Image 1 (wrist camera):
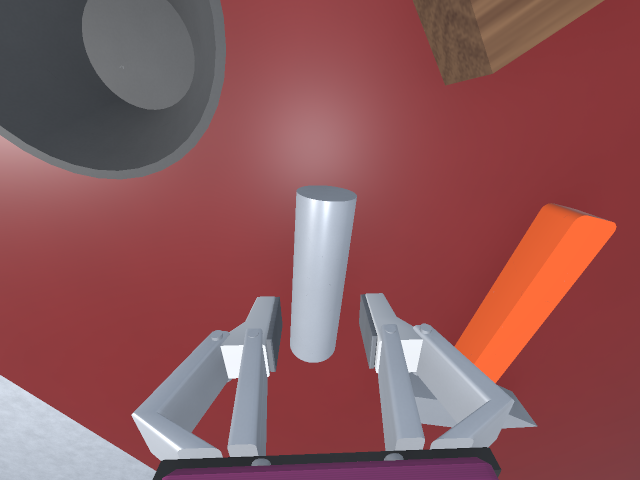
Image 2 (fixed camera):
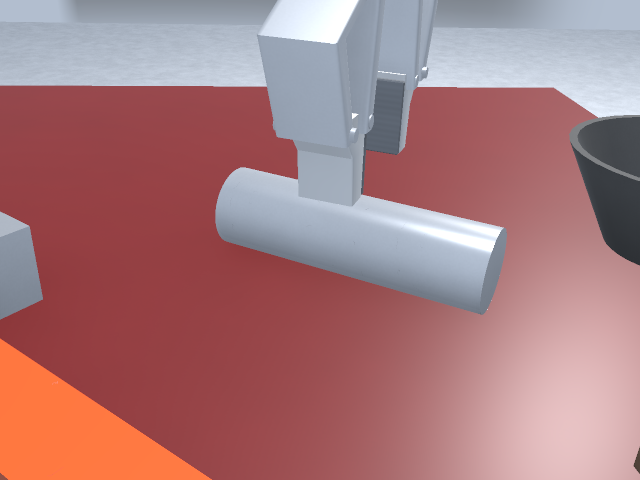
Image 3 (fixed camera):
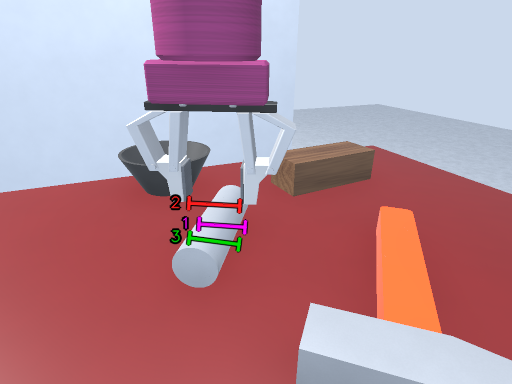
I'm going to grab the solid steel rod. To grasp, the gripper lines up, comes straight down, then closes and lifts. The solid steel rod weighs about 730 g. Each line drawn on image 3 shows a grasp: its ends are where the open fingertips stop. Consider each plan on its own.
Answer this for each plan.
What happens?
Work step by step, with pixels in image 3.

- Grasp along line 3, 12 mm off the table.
Open fingertips: (189, 237) and (238, 244)
Way in: clear.
The fingers overlap it by 21 mm from their tips.
Width at the pads: 33 mm
Once gripped, the pads press on it head-on.
Weight: about 730 g
Center of mass: (217, 227), 13 mm horizontally from the middle of where it's gripped
The pads can hold that.
Answer: It's held firmly, and lifts cleanly.

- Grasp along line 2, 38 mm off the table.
Open fingertips: (188, 203) and (239, 206)
Way in: clear.
Between the pads: nothing. They close 5 mm short of it.
Answer: The fingers miss it, and close on air.
